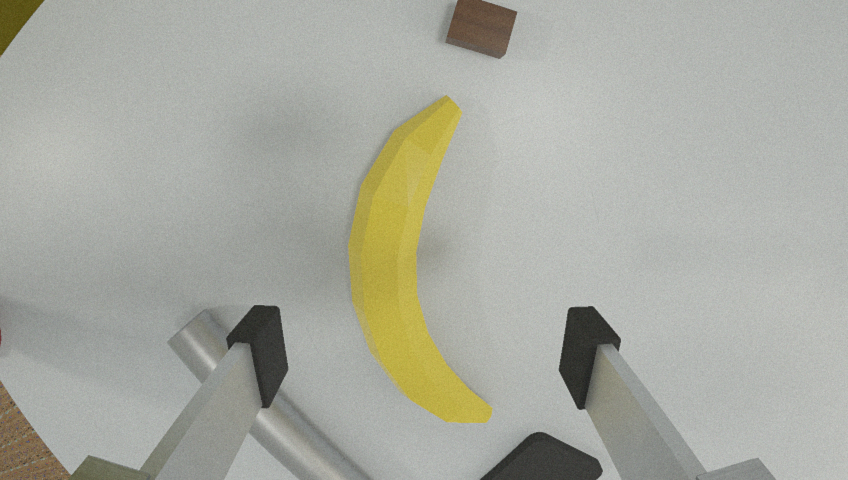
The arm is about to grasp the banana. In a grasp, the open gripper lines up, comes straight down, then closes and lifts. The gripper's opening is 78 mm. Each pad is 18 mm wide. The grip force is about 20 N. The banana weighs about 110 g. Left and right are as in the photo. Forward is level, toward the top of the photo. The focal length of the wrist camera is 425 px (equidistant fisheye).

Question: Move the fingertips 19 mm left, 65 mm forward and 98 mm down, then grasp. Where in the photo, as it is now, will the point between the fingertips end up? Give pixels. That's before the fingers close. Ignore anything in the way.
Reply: (382, 108)

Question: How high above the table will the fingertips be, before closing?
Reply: 12 mm

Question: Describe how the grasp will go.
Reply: It slips out of the fingers as they lift.
